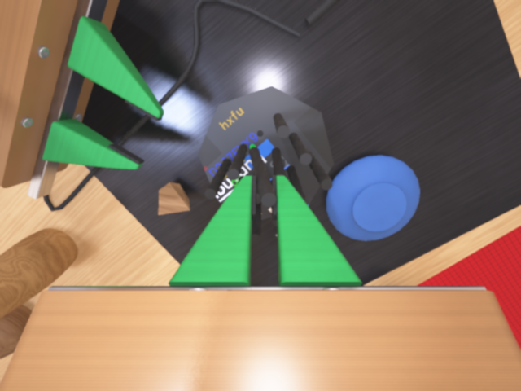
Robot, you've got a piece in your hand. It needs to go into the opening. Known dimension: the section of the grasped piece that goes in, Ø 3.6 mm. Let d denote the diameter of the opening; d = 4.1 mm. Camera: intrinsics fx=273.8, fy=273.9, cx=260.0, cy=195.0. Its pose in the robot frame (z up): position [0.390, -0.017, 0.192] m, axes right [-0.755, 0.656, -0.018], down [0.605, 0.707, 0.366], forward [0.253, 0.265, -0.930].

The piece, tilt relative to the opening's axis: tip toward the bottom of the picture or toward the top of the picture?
up

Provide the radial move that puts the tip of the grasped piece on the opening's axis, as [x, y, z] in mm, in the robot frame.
[-5.9, -0.9, 0.0]

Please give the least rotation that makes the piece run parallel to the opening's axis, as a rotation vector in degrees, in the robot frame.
[8, 3, 0]

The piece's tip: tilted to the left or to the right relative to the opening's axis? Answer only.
left

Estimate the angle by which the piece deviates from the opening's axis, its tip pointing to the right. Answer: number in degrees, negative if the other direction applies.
-7

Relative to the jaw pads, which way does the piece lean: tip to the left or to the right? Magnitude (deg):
left, 7°

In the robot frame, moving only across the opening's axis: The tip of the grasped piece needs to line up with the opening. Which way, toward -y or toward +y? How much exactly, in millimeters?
-y, 1 mm

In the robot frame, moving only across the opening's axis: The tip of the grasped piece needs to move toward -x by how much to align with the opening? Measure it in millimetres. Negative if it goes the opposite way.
6

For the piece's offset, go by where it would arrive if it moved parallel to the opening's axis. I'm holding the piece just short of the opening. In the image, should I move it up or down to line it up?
up

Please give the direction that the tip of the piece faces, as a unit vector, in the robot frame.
[0.05, -0.14, -0.99]
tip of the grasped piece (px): (252, 147)
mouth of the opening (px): (260, 133)
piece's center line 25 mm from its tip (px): (256, 160)
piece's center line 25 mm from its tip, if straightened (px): (250, 157)
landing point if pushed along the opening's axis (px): (254, 140)
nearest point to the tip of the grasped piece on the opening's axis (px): (259, 139)
